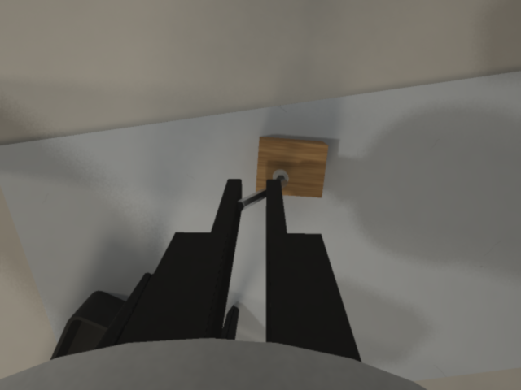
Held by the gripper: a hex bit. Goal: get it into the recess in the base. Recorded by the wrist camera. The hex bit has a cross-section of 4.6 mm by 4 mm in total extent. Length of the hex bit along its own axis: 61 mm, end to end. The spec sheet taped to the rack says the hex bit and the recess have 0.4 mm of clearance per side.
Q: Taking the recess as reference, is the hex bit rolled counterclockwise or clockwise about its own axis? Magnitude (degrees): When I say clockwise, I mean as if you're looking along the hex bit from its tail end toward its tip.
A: Can't tell exactly from this view: somewhere between 4.0° clockwise and 27.0° counterclockwise. I'd look again from closer, or from another side.
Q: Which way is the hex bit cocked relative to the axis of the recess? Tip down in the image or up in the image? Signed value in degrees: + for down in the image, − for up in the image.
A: 3.2
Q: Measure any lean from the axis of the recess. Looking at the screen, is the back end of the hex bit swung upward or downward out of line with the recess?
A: upward
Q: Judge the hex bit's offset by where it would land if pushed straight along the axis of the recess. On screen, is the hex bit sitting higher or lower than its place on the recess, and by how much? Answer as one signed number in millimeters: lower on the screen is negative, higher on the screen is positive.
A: -1.6 mm
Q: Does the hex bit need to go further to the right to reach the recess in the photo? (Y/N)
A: N
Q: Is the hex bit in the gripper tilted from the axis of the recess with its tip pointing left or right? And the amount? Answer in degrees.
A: 21.2° right
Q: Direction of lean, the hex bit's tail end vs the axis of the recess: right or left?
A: left
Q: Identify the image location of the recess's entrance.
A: (280, 179)
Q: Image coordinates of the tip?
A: (284, 182)
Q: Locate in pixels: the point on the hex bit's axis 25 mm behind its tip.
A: (269, 190)
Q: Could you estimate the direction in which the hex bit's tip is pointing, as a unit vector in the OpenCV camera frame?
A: [0.35, -0.19, 0.92]
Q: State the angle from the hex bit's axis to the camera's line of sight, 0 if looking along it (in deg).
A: 20.0
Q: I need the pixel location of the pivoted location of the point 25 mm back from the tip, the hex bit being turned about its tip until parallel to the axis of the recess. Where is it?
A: (287, 193)
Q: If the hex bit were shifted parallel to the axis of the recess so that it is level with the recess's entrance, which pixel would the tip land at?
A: (284, 181)
